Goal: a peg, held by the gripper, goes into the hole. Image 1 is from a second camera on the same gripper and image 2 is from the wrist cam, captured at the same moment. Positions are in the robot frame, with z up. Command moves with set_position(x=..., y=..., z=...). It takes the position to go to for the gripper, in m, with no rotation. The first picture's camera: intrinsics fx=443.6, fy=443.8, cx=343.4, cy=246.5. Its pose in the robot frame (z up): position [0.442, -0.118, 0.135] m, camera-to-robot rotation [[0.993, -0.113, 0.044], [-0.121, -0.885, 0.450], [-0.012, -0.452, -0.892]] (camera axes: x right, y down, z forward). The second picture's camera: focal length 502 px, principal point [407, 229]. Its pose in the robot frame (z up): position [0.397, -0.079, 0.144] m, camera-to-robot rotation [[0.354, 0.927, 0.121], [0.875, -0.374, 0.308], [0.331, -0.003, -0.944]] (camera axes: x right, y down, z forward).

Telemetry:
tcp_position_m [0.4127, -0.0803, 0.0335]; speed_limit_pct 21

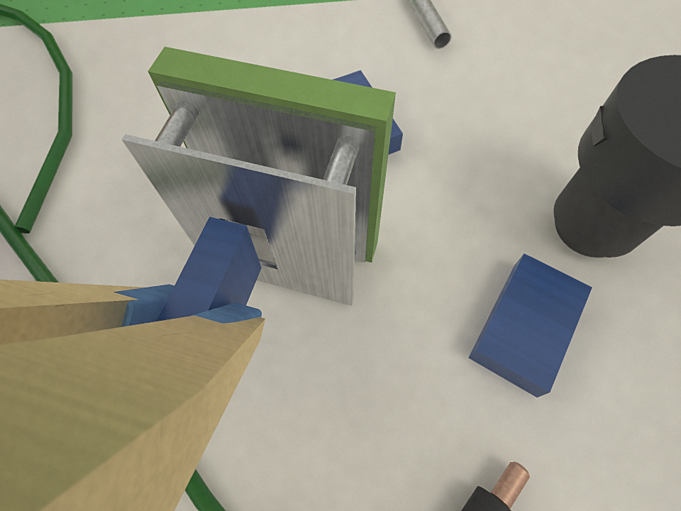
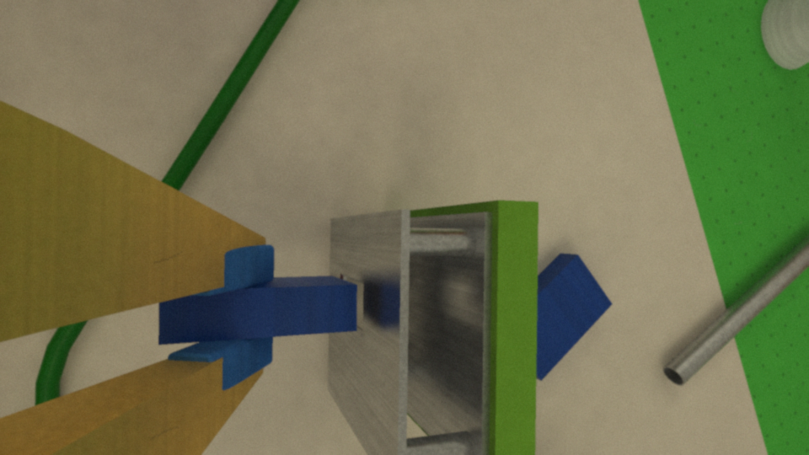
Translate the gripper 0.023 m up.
set_position(x=0.4127, y=-0.0803, z=0.0565)
